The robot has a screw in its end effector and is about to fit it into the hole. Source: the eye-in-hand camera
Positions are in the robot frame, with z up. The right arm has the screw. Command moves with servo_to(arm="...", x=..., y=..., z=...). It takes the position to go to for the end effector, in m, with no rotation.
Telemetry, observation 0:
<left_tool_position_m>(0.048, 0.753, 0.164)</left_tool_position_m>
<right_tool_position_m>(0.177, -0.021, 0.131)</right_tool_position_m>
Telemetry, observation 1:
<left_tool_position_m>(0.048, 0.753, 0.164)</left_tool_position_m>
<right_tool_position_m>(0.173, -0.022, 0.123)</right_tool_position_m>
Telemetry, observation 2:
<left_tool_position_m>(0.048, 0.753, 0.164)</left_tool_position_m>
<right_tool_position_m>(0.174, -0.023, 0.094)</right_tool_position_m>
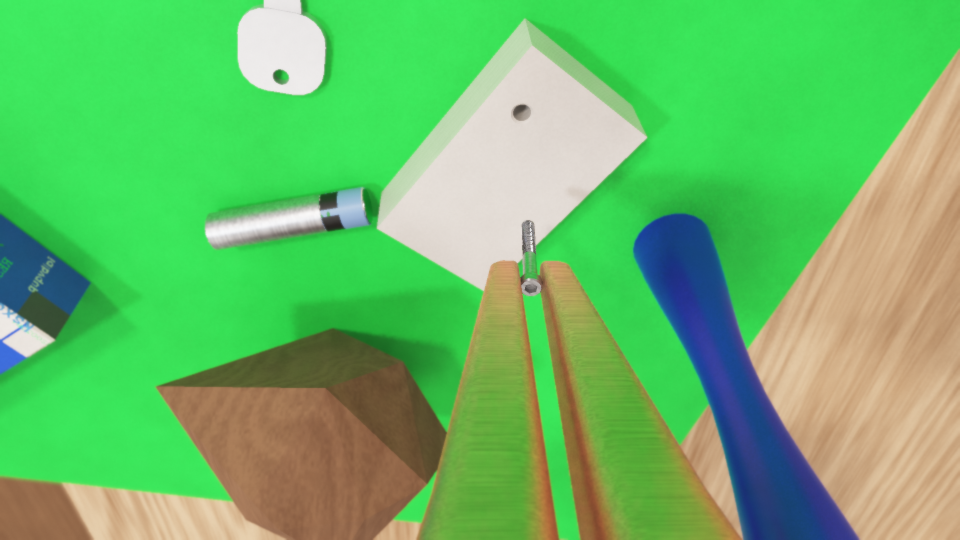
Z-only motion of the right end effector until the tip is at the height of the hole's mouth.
servo_to(arm="right", x=0.174, y=-0.023, z=0.073)
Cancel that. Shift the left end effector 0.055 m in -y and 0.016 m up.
servo_to(arm="left", x=0.048, y=0.698, z=0.180)
